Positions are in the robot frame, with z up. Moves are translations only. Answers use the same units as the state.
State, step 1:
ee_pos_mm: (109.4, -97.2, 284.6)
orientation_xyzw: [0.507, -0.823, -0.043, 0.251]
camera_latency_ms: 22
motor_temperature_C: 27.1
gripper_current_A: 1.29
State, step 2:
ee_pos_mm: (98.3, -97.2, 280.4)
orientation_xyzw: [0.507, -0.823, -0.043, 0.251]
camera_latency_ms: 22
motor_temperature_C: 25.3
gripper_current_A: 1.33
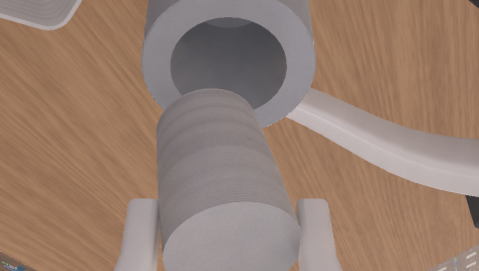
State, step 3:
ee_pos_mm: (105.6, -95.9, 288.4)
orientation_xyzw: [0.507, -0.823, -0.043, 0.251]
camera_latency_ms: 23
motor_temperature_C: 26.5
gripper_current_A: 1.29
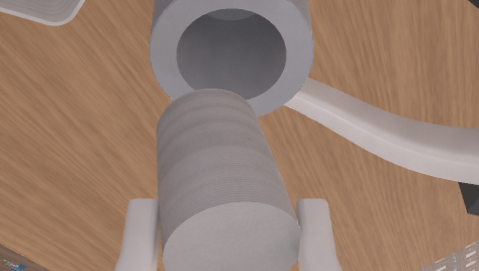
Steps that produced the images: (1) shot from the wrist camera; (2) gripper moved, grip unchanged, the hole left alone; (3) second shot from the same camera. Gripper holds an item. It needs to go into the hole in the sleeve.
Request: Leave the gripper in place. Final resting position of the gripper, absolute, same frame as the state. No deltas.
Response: (105.6, -95.9, 288.4)

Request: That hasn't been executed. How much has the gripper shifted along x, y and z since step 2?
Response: (7.3, 1.3, 8.0)
